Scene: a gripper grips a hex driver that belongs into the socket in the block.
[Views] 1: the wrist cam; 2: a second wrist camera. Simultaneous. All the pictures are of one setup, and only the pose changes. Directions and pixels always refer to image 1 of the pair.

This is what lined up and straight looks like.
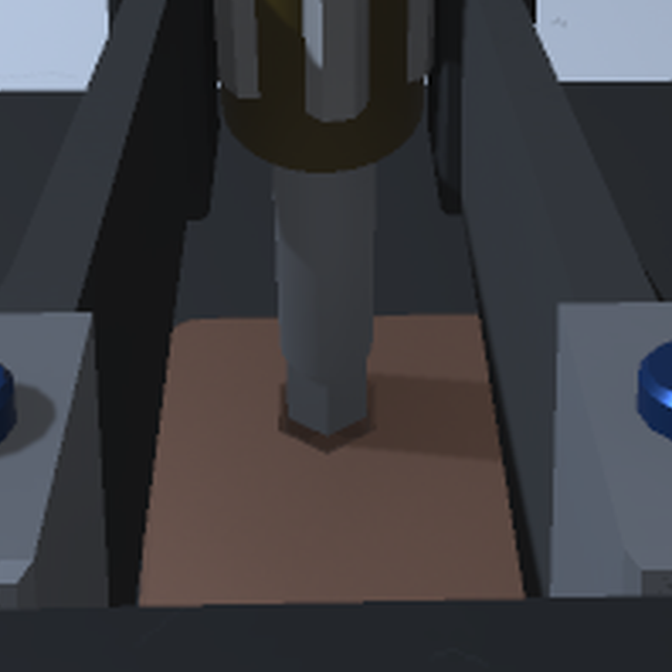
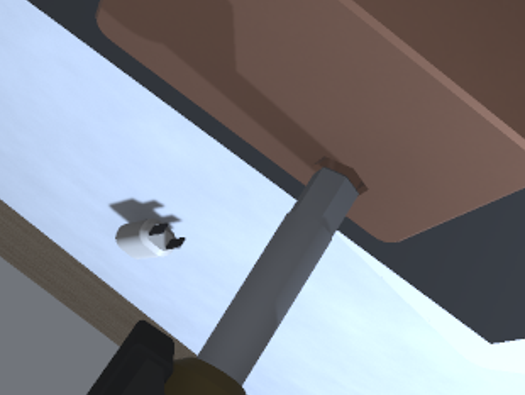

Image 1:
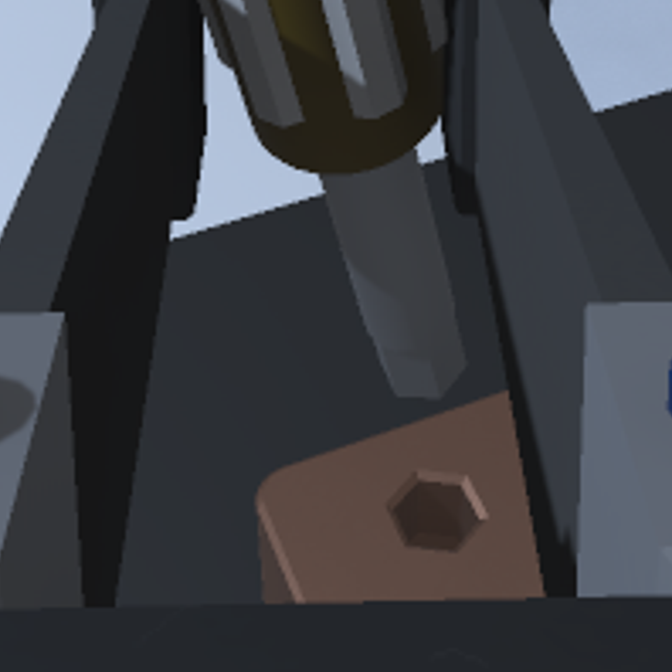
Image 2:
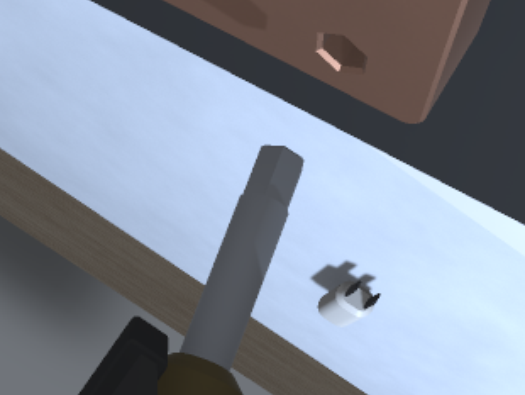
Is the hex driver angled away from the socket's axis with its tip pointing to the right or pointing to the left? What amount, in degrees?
Right, 9°

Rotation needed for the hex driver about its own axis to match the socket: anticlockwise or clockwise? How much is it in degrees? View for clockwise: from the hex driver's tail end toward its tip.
Anticlockwise, 2°

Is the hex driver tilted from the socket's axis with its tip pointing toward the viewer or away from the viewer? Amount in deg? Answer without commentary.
Away, 7°

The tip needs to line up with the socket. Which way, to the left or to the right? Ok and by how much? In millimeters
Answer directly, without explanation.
Right, 1.7 mm

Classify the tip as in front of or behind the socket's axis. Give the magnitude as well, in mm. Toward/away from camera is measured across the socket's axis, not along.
Behind, 3.6 mm
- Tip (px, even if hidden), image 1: (424, 366)
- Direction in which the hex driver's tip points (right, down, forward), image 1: [0.17, 0.70, 0.70]

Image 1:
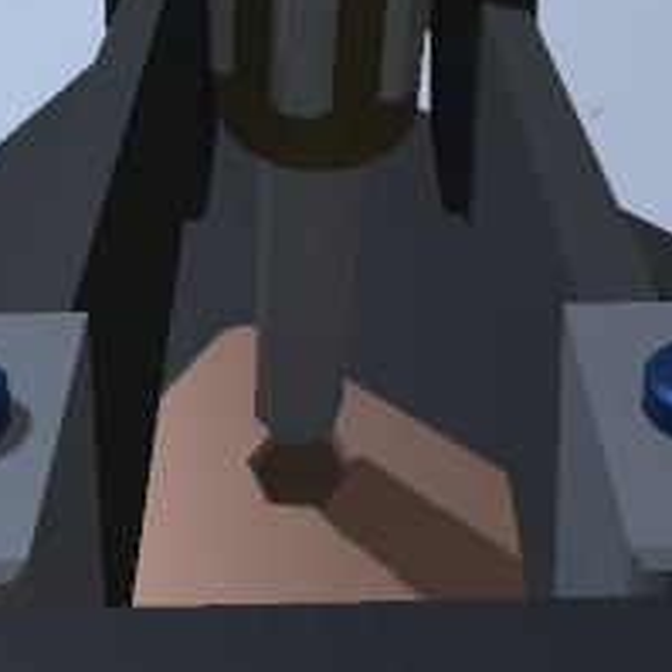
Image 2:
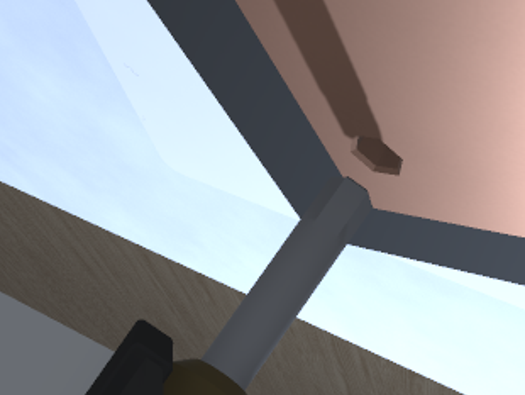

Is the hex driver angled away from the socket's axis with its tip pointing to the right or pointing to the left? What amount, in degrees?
Left, 3°

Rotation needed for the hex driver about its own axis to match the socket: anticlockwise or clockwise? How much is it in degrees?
Clockwise, 18°

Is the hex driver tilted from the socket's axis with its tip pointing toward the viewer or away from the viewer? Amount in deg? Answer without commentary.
Toward, 2°

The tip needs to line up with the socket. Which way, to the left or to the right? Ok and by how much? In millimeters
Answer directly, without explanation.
Right, 0.1 mm

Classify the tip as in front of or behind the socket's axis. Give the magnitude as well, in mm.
Behind, 1.4 mm
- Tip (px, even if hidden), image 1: (298, 412)
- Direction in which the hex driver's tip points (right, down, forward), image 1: [-0.05, 0.78, 0.63]

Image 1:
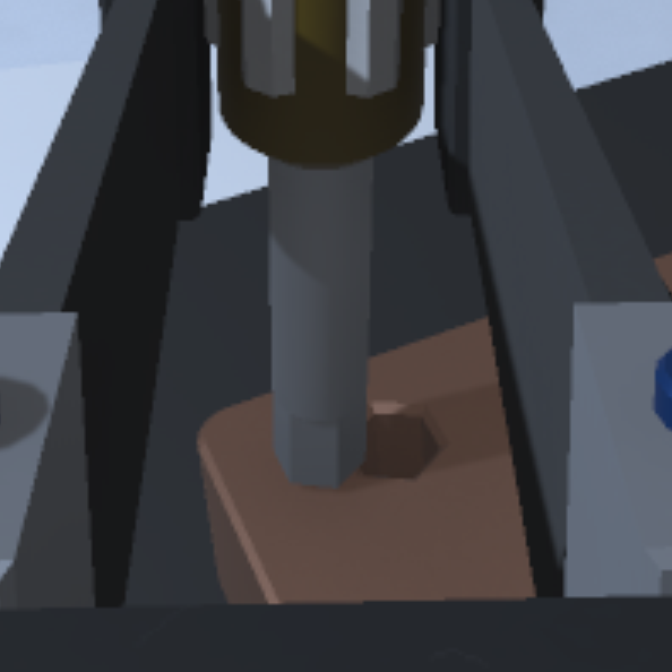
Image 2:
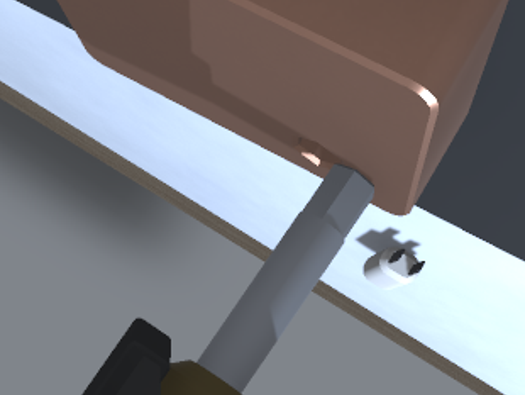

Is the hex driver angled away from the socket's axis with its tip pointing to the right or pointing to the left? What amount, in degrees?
Left, 4°

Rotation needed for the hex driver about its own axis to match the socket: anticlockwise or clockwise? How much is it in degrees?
0°

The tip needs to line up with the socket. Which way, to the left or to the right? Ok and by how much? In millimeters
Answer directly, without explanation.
Right, 7.3 mm

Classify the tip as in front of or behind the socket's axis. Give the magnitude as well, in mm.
In front, 1.9 mm
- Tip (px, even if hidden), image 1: (319, 458)
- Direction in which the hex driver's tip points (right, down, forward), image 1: [-0.01, 0.85, 0.53]

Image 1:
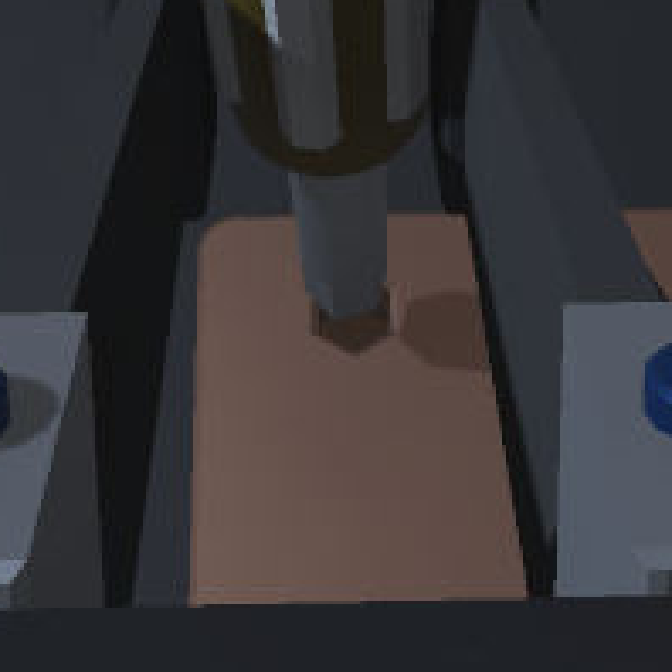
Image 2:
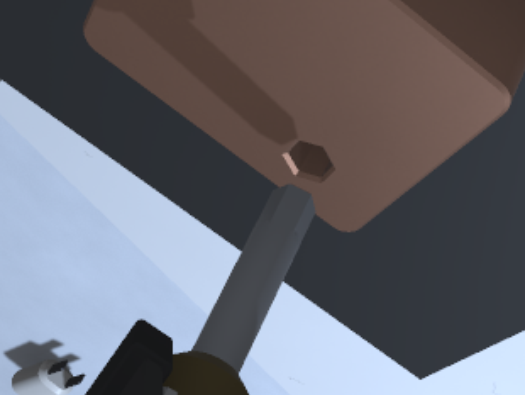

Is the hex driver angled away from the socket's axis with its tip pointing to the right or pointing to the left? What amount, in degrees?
Right, 2°

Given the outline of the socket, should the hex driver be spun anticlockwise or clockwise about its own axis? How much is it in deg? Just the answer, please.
Anticlockwise, 17°

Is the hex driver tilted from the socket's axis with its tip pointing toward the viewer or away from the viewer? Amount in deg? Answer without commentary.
0°

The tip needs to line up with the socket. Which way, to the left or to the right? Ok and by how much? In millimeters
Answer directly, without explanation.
Right, 0.9 mm

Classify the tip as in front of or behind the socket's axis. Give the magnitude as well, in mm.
In front, 1.1 mm
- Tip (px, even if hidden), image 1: (346, 283)
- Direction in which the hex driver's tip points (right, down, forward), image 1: [0.03, 0.55, 0.84]
